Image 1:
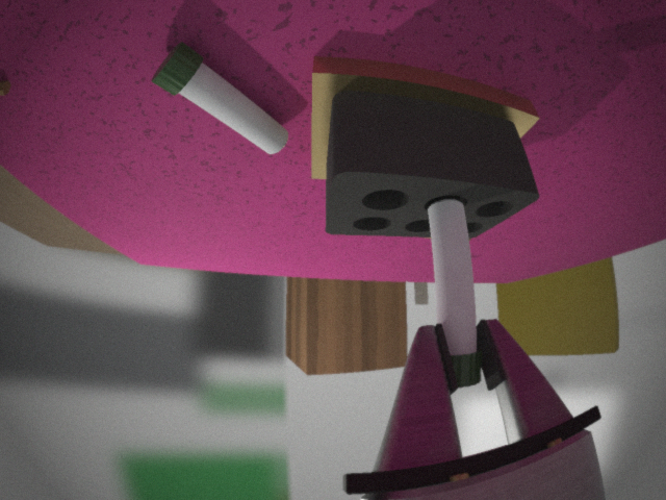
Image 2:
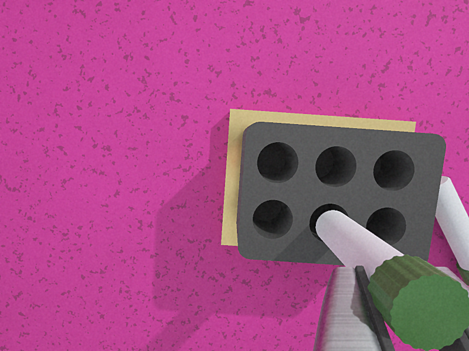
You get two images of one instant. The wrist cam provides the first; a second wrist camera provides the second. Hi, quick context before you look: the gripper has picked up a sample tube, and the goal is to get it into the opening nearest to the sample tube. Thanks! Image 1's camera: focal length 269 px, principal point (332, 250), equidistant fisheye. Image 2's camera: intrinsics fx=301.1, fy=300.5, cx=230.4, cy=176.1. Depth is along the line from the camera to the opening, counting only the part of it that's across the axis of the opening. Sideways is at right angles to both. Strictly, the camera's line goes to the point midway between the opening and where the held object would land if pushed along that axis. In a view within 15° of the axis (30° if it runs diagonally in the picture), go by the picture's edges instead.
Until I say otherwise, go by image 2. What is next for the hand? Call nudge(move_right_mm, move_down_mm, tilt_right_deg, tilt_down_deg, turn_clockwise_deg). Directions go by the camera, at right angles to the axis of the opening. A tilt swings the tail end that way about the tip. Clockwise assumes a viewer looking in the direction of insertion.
nudge(-0.8, -1.0, 0, 0, 0)
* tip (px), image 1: (445, 206)
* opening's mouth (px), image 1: (445, 204)
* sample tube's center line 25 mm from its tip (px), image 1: (452, 262)
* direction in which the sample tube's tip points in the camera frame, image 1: [0.00, -0.97, 0.26]
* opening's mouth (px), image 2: (329, 223)
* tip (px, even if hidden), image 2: (331, 225)
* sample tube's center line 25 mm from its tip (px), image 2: (352, 243)
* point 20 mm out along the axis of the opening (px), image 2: (344, 236)
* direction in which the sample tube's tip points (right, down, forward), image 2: [0.00, -0.13, 0.99]
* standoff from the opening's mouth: 1.1 mm
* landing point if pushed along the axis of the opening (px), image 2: (330, 225)
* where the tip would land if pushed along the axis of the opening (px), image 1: (445, 203)
